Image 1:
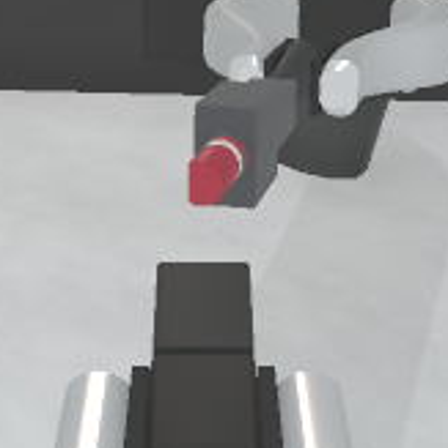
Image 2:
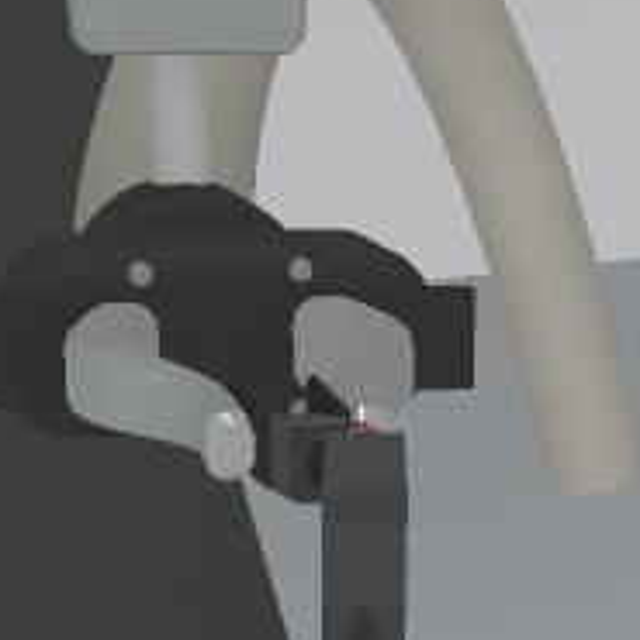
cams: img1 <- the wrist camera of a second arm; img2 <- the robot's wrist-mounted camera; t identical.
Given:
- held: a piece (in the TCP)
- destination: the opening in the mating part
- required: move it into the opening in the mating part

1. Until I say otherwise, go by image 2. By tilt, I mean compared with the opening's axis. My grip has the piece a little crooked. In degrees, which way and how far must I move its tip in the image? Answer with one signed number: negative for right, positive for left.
12.1°
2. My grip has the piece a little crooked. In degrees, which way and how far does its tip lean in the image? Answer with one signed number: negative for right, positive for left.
-12.1°
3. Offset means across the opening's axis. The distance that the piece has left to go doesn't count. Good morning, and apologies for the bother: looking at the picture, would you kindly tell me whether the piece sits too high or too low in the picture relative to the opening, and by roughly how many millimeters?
Too high, by 4 mm
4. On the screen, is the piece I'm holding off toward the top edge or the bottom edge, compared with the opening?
top
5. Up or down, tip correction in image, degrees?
Down 15.9°
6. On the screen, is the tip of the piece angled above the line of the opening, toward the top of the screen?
Yes
